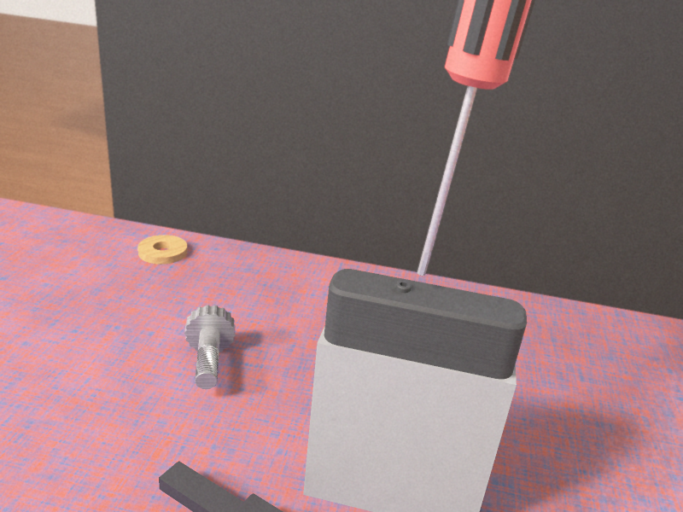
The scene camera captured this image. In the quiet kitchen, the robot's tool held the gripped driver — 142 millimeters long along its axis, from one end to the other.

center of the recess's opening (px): (403, 284)
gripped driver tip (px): (421, 274)
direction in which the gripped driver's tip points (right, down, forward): [-0.17, 0.87, 0.47]
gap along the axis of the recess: 5.8 mm
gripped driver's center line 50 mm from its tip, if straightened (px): (443, 148)
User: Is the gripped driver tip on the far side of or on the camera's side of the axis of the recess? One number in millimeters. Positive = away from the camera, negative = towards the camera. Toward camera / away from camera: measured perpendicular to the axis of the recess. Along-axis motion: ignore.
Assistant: -0.2
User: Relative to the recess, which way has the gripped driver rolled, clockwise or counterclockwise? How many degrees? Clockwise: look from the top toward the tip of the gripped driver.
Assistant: Can't tell exactly from this view: somewhere between 37° clockwise and 19° counterclockwise. I'd look again from closer, or from another side.
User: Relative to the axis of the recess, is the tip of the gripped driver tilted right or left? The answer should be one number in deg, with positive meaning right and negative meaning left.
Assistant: -5
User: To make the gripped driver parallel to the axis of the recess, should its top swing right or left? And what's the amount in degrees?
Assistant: left, 5°
